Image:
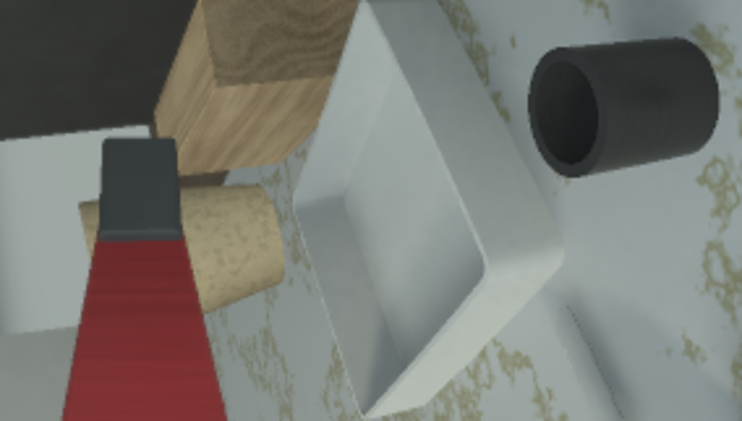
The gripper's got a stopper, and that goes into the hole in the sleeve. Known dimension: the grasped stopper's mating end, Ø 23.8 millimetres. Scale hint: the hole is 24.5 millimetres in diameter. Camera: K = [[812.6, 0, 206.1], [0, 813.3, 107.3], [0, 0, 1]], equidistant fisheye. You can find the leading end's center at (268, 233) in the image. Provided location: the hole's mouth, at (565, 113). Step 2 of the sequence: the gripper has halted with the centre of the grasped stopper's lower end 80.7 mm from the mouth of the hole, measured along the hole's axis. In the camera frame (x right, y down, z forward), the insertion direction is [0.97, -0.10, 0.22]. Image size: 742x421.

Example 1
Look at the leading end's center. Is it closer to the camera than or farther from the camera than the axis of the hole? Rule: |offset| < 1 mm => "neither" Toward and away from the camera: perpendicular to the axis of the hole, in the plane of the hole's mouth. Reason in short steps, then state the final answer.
Leading end at (268, 233), hole at (565, 113)
Gap along the axis ≈ 80.7 mm
Pushed straight in, it lands at (610, 172)
Its miss has a component of 36.0 px closer to the camera
Scale that way ≈ 2.67 px/mm
Offset = 36.0 / 2.67 = 13.5 mm
=> Closer

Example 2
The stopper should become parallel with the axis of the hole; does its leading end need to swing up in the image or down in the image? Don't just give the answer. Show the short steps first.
Leading end at (268, 233)
10 mm back along its center line: (215, 245)
If it were straight, that would be at (215, 241)
The difference has a component of 4.4 px down in the image
At about 5.55 px/mm, that's 4.4 / 5.55 = 0.8 mm
Its rear end leans asin(0.8 / 10) = 5° that way, so its leading end points up in the image
=> Down
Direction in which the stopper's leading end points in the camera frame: [0.97, -0.19, 0.18]
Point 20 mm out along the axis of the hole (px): (497, 122)
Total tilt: 6°
